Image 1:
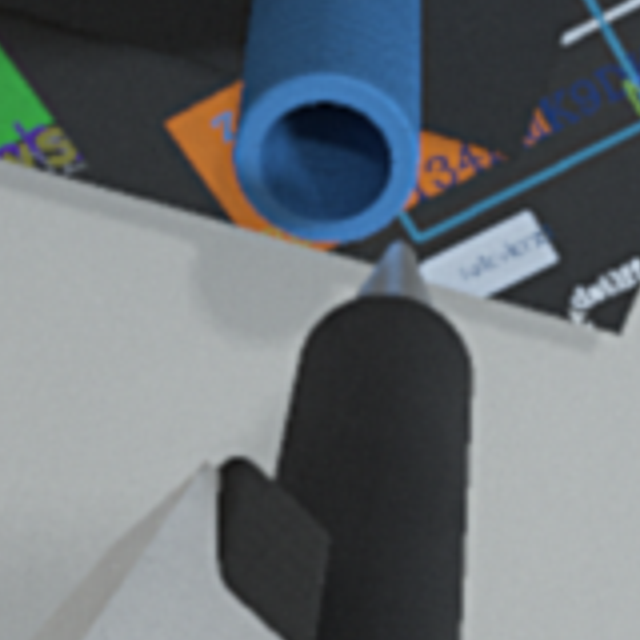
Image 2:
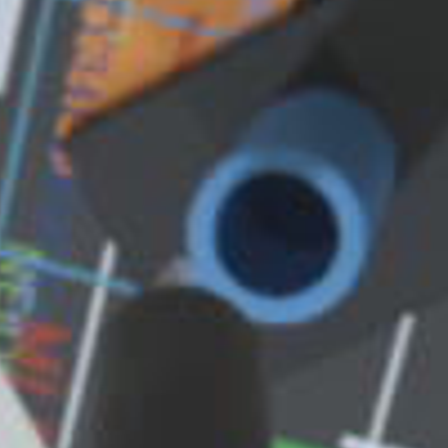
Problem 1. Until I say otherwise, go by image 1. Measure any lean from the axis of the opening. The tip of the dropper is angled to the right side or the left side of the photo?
It is angled to the right side.
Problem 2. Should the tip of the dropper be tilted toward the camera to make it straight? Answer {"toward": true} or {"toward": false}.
{"toward": true}
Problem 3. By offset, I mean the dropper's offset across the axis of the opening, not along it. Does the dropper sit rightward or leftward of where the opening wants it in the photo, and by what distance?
Rightward, 7.0 mm
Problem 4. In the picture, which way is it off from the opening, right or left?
right
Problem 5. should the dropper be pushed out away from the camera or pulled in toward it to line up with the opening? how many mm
pulled in toward the camera, 4.0 mm
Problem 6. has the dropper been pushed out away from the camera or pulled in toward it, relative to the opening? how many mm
pushed out away from the camera, 4.0 mm
